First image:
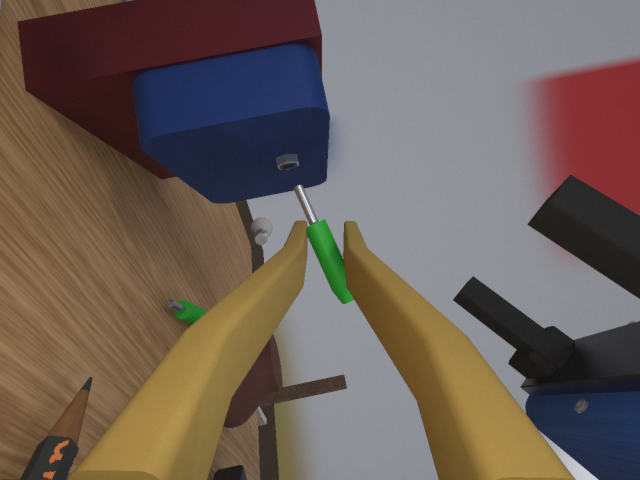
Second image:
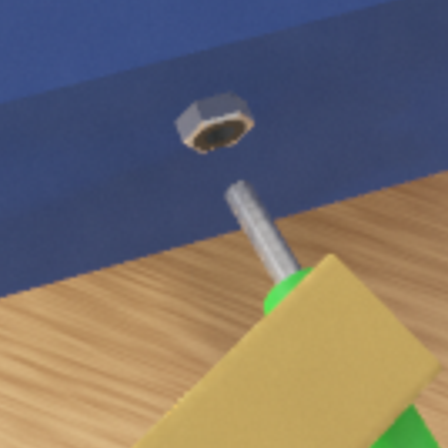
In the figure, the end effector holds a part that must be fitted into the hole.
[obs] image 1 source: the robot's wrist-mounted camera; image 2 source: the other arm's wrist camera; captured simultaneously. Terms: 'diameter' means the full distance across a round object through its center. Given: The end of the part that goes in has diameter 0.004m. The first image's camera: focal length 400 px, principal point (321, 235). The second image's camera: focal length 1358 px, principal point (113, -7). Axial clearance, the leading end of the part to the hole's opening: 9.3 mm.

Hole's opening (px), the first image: (288, 166)
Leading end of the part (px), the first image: (297, 185)
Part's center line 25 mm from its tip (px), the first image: (321, 239)
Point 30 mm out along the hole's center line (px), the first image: (301, 234)
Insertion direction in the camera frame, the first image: [-0.20, -0.97, 0.12]
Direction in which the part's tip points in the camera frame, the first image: [-0.41, -0.91, 0.02]
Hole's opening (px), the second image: (219, 134)
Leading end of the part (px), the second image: (236, 188)
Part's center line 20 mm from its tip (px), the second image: (306, 306)
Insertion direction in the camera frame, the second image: [-0.29, -0.80, 0.52]
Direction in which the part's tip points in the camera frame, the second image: [-0.37, -0.63, 0.68]
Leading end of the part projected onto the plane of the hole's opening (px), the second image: (214, 129)
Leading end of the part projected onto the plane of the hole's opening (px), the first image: (293, 164)

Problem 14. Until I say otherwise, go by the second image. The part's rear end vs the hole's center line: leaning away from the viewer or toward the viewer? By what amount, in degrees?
12° toward

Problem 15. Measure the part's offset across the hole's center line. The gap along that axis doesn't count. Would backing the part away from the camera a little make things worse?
No

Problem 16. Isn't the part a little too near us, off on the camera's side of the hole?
Yes

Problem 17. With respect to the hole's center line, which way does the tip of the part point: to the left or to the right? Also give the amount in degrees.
8° left

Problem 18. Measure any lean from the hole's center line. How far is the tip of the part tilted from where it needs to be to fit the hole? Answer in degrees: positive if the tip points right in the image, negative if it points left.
-8°

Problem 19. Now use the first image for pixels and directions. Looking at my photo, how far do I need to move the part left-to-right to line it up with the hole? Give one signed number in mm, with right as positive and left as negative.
-2.1 mm

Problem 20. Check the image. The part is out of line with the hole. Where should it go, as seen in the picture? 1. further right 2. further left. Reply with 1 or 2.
2
